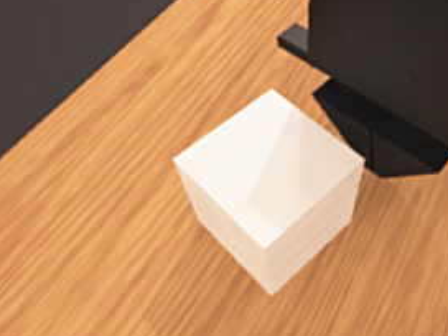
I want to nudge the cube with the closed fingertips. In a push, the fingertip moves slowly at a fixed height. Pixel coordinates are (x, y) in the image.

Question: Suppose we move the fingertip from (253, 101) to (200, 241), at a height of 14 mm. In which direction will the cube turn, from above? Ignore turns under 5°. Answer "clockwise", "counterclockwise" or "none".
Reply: counterclockwise
